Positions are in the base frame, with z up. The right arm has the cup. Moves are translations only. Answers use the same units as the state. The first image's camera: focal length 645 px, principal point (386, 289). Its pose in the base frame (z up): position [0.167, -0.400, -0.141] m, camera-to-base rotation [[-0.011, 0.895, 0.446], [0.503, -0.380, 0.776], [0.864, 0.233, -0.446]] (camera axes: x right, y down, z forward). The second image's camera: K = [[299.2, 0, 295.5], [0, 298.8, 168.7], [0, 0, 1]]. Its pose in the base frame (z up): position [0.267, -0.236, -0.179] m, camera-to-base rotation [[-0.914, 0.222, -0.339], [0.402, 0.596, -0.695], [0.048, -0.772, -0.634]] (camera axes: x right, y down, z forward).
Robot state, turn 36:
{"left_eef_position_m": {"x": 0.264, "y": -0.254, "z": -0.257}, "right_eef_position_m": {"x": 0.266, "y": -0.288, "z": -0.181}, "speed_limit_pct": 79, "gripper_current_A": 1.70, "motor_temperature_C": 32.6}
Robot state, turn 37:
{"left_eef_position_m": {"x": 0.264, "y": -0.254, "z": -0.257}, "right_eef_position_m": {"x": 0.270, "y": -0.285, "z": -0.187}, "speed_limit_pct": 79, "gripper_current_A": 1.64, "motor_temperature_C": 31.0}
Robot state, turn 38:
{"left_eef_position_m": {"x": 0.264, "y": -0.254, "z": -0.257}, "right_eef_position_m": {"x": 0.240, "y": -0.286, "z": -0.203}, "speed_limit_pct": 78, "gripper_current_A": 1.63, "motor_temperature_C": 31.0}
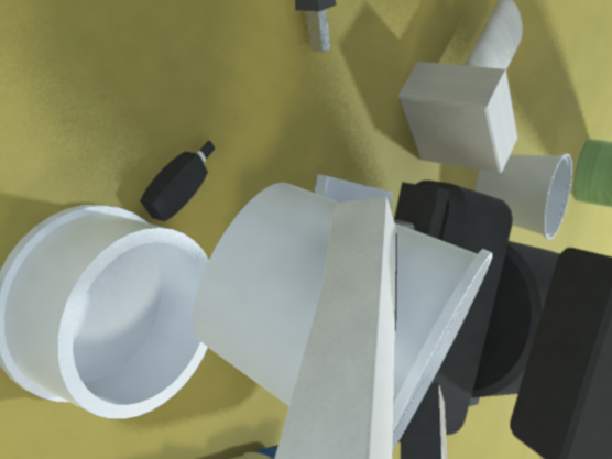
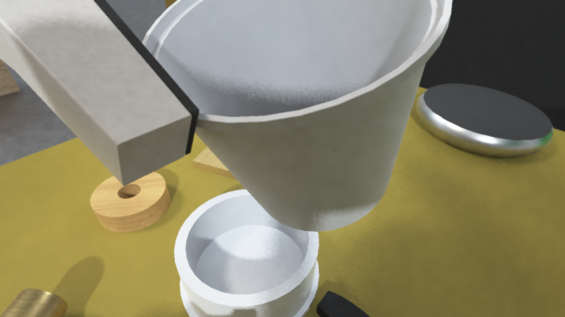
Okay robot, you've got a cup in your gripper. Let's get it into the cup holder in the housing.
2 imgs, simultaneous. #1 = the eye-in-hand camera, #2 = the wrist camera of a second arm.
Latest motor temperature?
31.0 C
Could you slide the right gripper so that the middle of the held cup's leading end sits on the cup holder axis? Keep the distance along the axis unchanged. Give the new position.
{"x": 0.262, "y": -0.293, "z": -0.203}
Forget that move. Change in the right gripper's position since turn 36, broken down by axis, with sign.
{"x": -0.026, "y": 0.002, "z": -0.022}
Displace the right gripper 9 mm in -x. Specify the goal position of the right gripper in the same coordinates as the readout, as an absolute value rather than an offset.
{"x": 0.231, "y": -0.286, "z": -0.203}
